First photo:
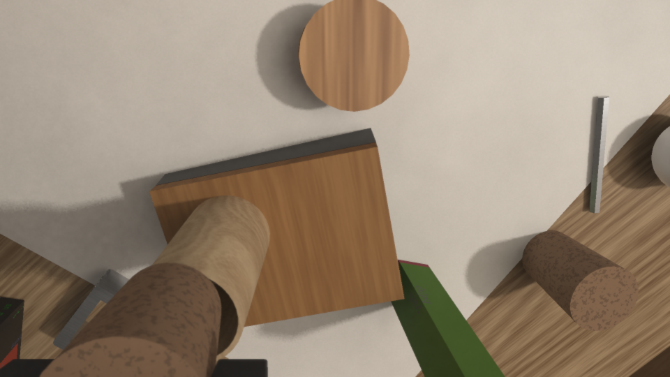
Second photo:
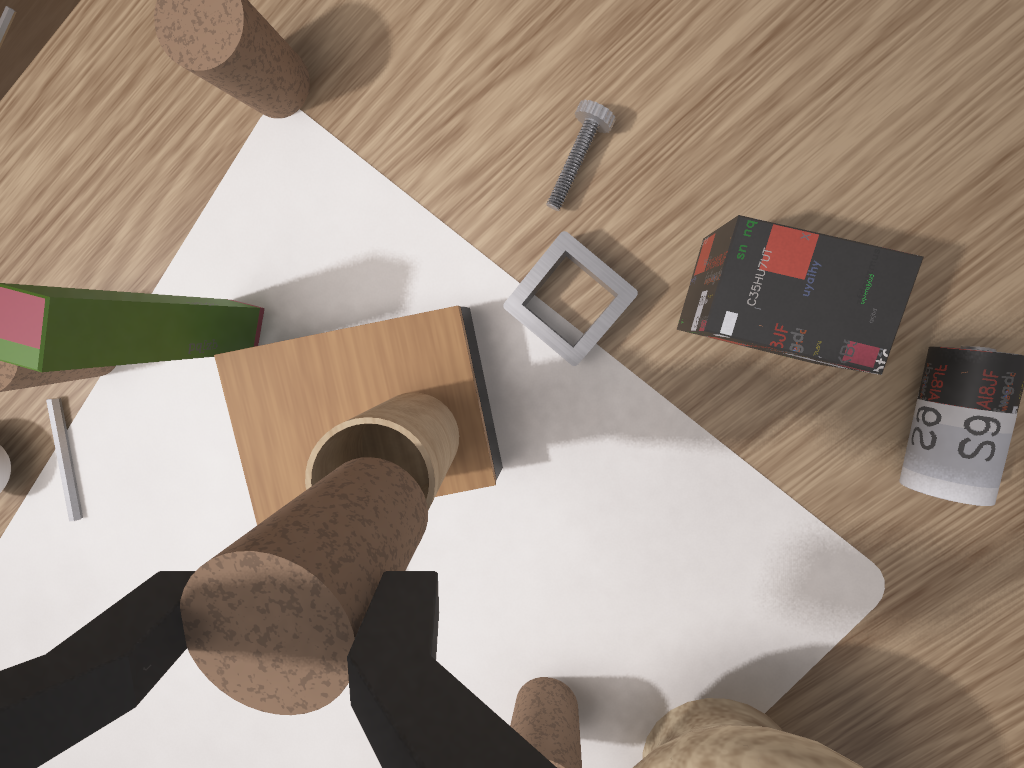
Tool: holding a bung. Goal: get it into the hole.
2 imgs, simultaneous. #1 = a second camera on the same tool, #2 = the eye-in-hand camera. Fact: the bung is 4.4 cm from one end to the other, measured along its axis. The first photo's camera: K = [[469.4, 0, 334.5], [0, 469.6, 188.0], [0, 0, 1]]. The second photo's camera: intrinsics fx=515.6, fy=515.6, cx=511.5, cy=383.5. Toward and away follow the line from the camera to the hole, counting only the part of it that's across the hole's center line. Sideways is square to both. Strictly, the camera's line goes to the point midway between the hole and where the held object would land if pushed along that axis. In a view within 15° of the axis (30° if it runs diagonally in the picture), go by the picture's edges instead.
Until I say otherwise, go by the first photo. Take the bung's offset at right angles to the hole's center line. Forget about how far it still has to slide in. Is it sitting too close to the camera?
Yes
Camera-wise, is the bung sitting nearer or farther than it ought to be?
nearer
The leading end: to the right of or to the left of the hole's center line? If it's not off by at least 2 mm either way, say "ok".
Left
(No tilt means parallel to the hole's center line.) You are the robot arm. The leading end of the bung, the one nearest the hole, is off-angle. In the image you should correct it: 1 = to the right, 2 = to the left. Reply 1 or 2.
1
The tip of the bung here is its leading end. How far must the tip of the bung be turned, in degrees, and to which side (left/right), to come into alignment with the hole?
3 degrees, right
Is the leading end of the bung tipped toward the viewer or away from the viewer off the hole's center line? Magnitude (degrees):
Away, 11°
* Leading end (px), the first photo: (169, 310)
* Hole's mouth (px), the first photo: (185, 318)
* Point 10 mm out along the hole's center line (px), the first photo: (173, 340)
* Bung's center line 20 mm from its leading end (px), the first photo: (152, 348)
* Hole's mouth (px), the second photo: (370, 481)
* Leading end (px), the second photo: (374, 509)
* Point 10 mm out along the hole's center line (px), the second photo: (358, 493)
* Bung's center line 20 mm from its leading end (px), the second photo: (335, 554)
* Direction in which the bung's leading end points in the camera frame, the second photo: [0.14, -0.23, 0.96]
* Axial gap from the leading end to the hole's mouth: 4.5 mm
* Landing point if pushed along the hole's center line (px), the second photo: (379, 503)
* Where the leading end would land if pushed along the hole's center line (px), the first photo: (175, 301)
